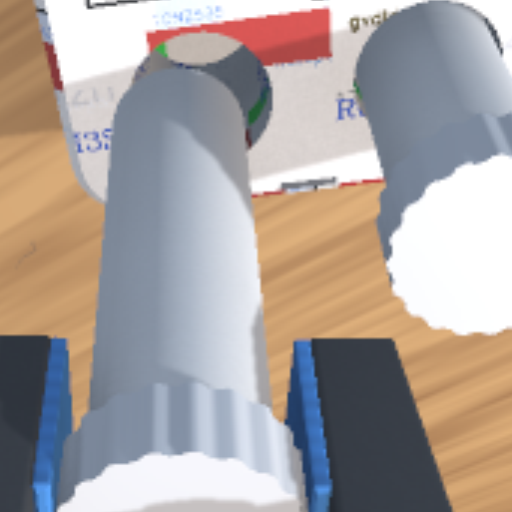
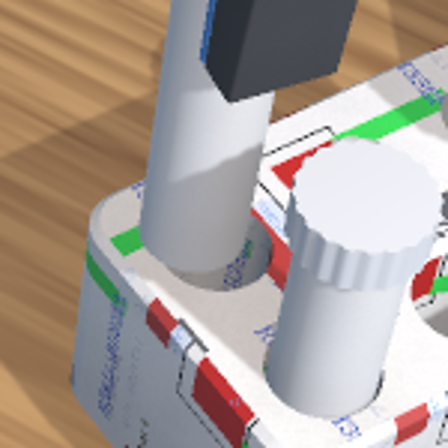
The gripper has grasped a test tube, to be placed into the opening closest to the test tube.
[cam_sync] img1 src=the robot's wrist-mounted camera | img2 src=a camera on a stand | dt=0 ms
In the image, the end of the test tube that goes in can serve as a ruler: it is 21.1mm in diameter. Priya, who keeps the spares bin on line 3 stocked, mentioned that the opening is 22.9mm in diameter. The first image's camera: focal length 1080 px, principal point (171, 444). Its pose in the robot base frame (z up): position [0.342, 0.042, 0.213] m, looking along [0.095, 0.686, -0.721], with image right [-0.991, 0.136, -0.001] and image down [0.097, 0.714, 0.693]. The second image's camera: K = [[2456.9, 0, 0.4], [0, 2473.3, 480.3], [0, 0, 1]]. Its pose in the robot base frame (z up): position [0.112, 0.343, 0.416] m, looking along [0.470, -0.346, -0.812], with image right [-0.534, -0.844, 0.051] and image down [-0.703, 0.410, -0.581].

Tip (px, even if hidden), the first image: (178, 128)
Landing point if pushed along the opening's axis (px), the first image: (178, 124)
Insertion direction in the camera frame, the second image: [-0.05, 0.58, 0.81]
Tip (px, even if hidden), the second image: (191, 234)
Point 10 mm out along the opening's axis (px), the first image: (201, 133)
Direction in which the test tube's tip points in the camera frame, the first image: [0.00, -0.69, 0.72]
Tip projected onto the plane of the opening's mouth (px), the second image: (191, 238)
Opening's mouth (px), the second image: (215, 246)
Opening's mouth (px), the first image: (200, 103)
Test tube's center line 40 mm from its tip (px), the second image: (216, 88)
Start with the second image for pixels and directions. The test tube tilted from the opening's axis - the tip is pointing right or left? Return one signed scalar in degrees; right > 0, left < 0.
0
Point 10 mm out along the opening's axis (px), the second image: (221, 211)
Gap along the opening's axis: 1.3 mm
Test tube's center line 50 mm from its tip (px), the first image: (179, 318)
